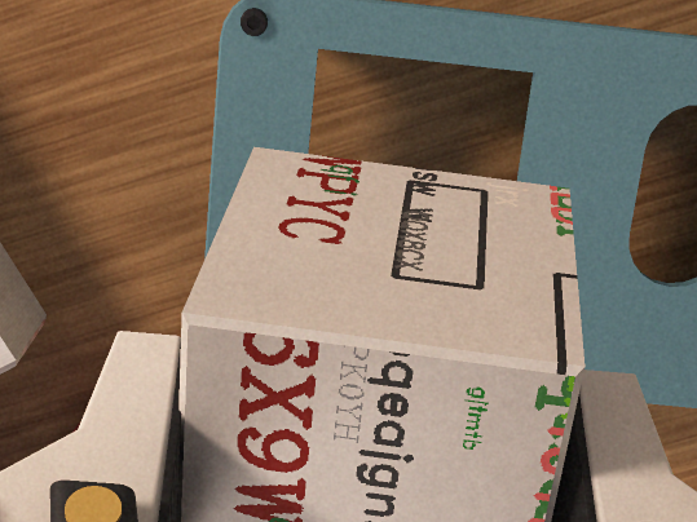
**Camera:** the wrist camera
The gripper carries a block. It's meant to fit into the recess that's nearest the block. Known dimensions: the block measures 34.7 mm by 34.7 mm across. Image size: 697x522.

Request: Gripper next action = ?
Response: Swing the block's rear end 6 degrees to the right and 11 degrees toward the top of the picture, pivoting on its leading end. Shift the block 5 mm to the right and 1 mm toward the bottom of the picture. Then push it straight in.

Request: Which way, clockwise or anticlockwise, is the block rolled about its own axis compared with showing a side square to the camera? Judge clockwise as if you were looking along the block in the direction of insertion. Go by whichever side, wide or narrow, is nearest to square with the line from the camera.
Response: Anticlockwise
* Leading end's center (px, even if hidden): (394, 303)
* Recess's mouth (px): (413, 168)
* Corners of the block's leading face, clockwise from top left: (260, 151), (561, 190), (513, 440), (245, 404)
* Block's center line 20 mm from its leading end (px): (379, 394)
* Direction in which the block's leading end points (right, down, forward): [0.09, -0.53, 0.85]

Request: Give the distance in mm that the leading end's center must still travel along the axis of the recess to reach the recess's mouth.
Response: Unclear when looking along the axis: about 66 to 91 mm. A look from the side would help.
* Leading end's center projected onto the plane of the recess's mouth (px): (381, 164)
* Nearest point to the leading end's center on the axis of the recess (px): (440, 309)
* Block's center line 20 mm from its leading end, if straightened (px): (399, 362)
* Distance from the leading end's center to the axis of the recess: 6 mm
